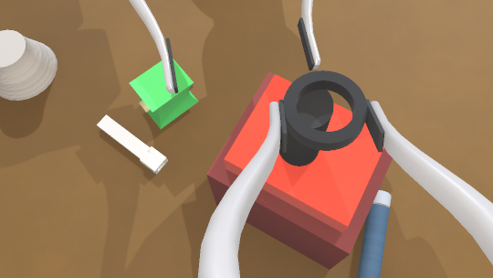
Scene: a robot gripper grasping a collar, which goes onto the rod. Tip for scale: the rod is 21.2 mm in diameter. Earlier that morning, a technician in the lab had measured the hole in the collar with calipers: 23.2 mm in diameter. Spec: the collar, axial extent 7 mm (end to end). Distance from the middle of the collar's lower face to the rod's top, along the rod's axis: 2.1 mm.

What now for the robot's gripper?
Swing the collar's top 3 degrees right and 6 degrees toward the camera, pivoting on its bottom. Shift the collar 7 mm left and 3 mm away from the camera. Then guide it straight on.
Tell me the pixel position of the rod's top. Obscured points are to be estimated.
(308, 104)
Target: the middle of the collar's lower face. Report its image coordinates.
(323, 113)
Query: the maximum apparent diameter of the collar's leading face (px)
82 px
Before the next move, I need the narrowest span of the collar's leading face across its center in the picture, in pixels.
70 px
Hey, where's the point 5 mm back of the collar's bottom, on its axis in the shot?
(324, 107)
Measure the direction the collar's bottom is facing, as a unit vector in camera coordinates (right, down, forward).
[0.01, 0.54, 0.84]
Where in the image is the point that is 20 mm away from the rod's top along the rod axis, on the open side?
(313, 83)
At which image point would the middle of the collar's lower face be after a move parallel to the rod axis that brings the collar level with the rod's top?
(323, 115)
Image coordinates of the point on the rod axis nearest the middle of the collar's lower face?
(308, 102)
